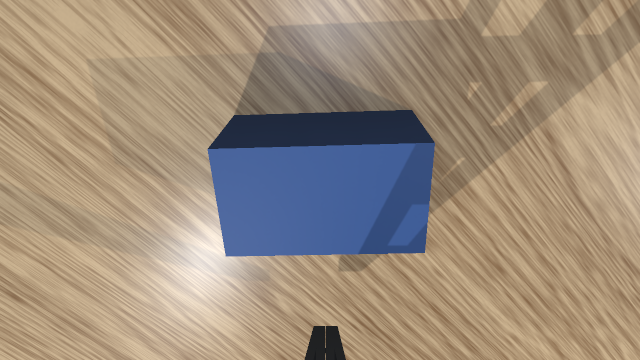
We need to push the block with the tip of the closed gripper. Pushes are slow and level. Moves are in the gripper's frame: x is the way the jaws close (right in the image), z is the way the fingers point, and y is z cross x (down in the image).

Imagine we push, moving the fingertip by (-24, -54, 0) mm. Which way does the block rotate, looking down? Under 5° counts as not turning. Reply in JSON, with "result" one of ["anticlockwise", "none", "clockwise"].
{"result": "clockwise"}
